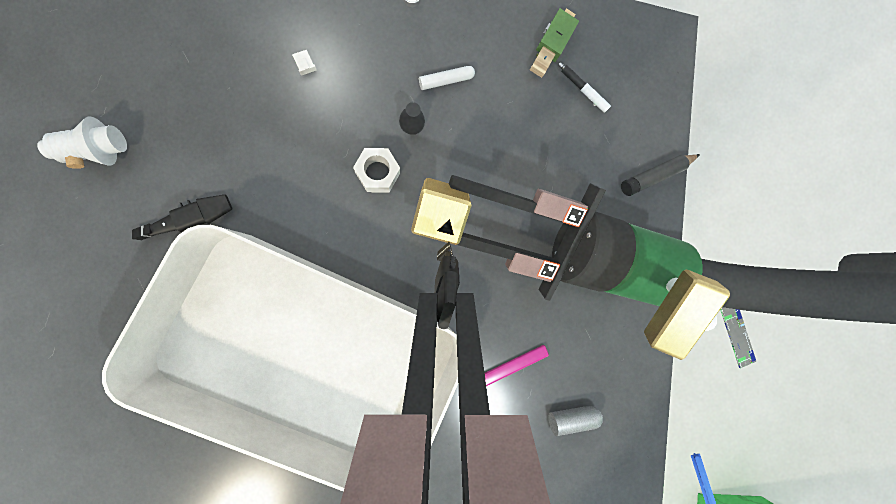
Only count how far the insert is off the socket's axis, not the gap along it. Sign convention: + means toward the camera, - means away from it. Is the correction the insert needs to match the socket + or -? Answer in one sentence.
The correction is +.
